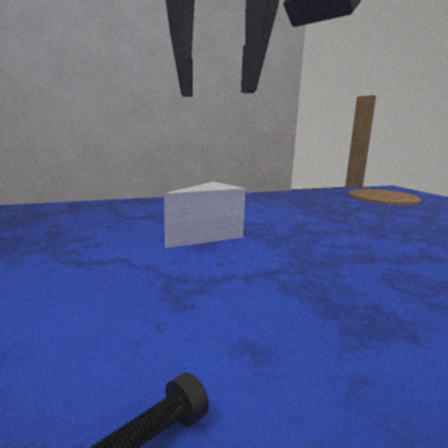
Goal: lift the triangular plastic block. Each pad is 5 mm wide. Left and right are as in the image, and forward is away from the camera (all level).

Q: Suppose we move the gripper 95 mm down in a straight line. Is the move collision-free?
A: Yes
